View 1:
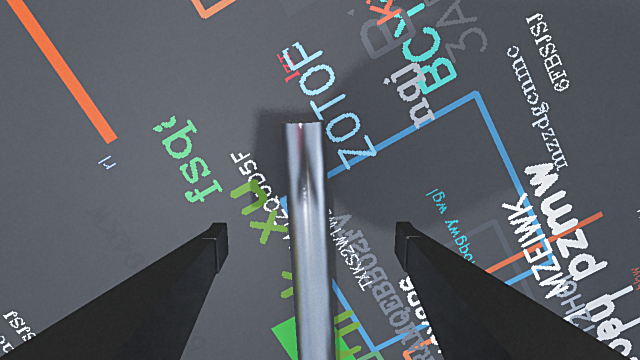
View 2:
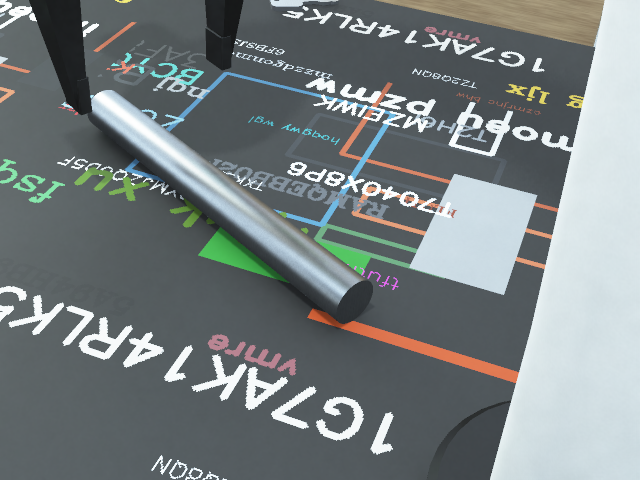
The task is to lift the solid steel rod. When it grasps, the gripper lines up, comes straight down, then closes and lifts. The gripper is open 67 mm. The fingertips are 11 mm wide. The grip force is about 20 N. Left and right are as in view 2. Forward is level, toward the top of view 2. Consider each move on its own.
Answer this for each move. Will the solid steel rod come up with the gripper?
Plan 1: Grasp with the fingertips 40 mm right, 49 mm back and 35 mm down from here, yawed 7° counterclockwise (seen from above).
Yes
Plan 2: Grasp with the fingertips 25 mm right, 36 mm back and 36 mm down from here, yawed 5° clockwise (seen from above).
Yes
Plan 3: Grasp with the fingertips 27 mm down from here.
No
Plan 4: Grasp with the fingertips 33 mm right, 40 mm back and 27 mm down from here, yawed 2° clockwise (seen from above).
No
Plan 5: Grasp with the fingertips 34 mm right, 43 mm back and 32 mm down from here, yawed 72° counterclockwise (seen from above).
No
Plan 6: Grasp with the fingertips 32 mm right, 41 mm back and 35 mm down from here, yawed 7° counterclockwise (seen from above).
Yes
